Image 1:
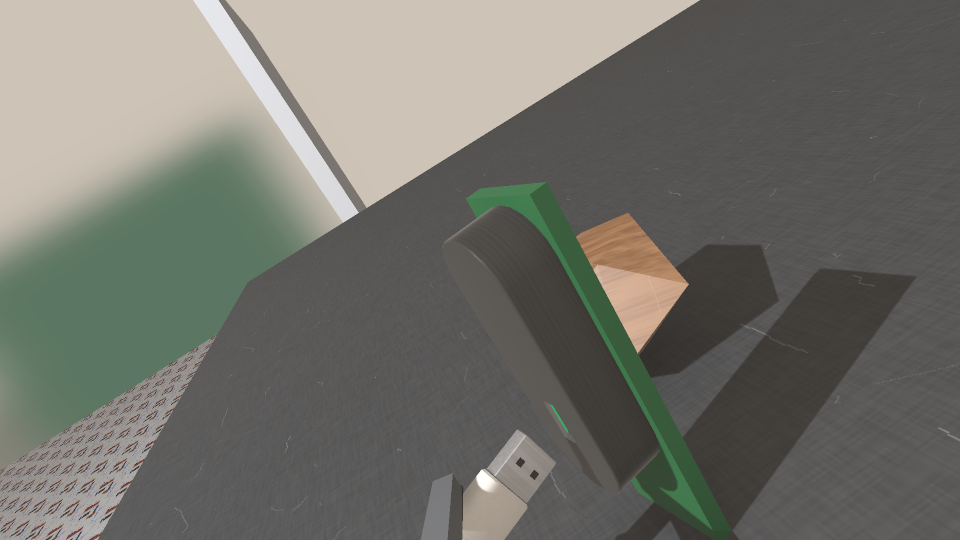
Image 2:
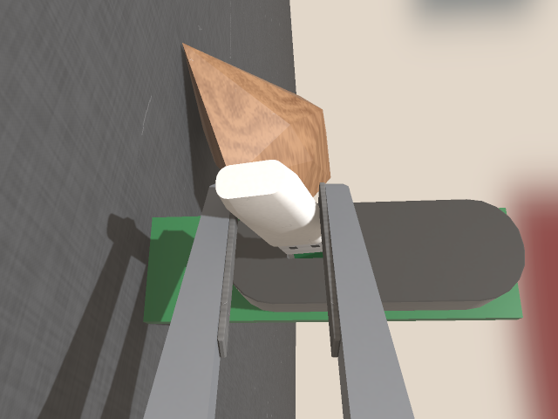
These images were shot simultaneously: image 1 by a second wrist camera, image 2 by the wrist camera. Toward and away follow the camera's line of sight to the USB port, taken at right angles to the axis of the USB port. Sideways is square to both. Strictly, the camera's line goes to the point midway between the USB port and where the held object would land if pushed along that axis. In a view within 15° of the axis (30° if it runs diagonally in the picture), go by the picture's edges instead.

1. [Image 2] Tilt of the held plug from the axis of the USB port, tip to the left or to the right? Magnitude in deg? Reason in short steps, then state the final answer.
Tip at [310, 244]
30 mm back along its center line: [271, 203]
If it were straight, that would be at [306, 200]
The difference has a component of 34.3 px to the left
At about 5.27 px/mm, that's 34.3 / 5.27 = 6.5 mm
Its tail end leans asin(6.5 / 30) = 13° that way, so its tip points to the right
Answer: right, 13 deg
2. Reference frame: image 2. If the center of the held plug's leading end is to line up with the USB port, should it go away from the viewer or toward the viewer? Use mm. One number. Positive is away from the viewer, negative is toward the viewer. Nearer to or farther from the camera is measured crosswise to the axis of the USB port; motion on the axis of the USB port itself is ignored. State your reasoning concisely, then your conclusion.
Image 2: tip at [310, 244], USB port at [310, 248]
Image 1: tip at [537, 445], USB port at [559, 421]
Let g be the gap along the axis, d the offset away from image 2's camera, and s the offset to the right in image 2
s ≈ -0.1 mm
In image 2 it looks 1.1 mm out along the axis: 0.27 g + 0.96 d = 1.1
In image 1 it looks 7.7 mm out along the axis: 0.97 g + 0.22 d - 0.13 s = 7.7
Solving: g = 8.2 mm, d = -1.2 mm
Answer: 1.2
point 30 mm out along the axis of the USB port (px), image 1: [465, 507]
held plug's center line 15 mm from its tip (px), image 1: [498, 497]
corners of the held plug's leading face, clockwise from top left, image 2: [286, 237], [334, 233], [334, 251], [286, 254]
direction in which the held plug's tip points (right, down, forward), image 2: [0.30, 0.32, 0.90]
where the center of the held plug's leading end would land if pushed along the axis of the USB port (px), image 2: [311, 252]
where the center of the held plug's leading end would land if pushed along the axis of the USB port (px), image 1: [561, 423]
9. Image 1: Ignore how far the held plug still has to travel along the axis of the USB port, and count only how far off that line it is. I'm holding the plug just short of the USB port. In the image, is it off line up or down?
down
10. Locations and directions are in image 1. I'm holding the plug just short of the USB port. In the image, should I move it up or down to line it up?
up
